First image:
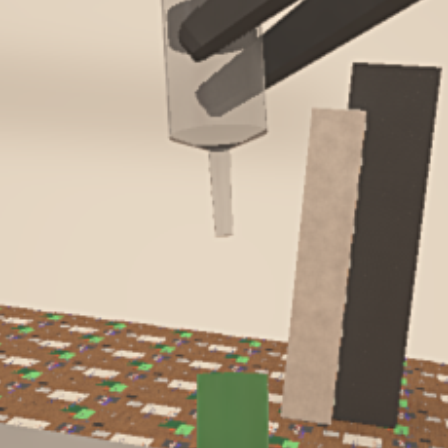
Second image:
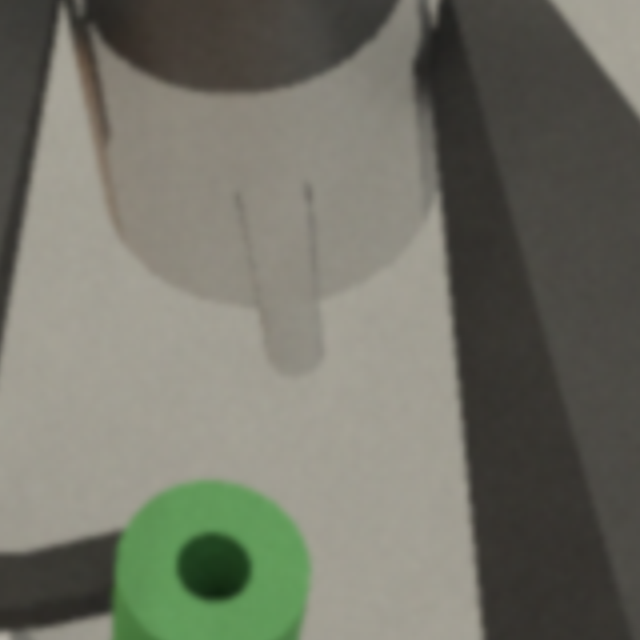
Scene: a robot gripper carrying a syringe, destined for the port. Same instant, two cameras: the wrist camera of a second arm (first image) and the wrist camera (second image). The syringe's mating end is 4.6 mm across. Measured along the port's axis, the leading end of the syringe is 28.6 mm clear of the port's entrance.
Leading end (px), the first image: (224, 235)
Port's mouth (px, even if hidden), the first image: (232, 374)
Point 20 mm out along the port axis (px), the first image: (231, 273)
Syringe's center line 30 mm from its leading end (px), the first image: (215, 89)
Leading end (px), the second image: (295, 353)
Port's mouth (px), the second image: (213, 567)
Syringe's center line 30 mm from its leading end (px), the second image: (256, 72)
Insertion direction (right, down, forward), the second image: [0.02, 0.58, 0.81]
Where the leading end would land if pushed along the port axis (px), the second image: (264, 550)
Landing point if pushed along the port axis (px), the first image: (224, 376)
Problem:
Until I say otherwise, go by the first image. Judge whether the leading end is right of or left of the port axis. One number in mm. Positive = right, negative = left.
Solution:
-1.5
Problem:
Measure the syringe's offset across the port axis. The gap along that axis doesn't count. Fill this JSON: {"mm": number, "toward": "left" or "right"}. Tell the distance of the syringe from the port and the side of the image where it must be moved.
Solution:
{"mm": 1.5, "toward": "right"}
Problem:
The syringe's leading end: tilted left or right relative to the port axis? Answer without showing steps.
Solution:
Right
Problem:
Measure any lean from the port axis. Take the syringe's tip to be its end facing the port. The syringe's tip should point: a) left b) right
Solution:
a
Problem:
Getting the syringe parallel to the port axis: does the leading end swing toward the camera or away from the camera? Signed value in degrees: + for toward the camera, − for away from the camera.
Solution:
9
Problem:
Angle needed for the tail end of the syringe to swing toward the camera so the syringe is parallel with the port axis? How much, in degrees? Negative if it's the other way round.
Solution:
-9
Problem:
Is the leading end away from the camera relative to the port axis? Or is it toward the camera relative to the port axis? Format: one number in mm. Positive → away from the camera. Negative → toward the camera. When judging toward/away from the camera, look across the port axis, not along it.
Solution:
3.6
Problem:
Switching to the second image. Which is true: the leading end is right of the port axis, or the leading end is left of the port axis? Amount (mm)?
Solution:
Right, 3.4 mm
